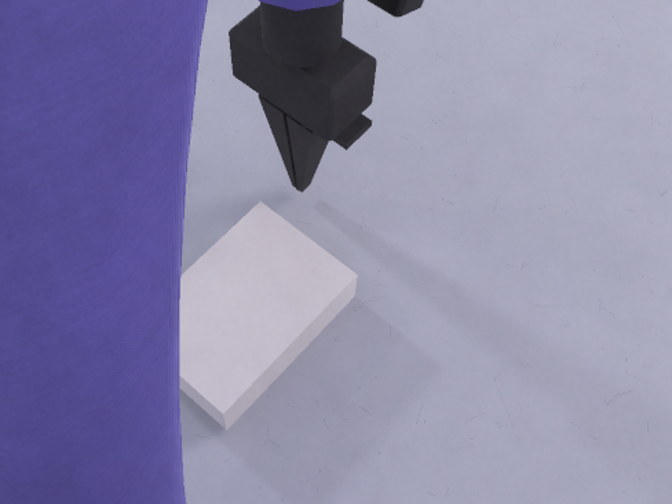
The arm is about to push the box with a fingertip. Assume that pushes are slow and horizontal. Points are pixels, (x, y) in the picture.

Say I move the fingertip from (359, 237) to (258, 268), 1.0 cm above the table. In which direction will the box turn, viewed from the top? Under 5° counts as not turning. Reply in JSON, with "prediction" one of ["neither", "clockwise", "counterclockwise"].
{"prediction": "counterclockwise"}
